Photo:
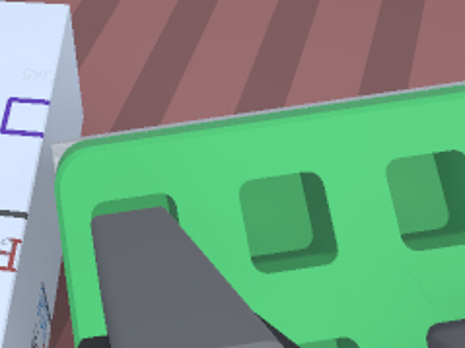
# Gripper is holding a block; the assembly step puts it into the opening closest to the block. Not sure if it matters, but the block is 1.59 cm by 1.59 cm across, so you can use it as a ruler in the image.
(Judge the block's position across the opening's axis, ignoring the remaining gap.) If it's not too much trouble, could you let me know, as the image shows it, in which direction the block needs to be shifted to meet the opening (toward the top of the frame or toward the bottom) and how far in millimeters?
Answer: Toward the bottom of the frame, 1.1 mm
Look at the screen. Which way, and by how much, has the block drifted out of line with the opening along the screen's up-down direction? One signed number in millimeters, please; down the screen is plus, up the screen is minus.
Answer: -1.1 mm
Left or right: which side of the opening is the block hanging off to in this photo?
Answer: left
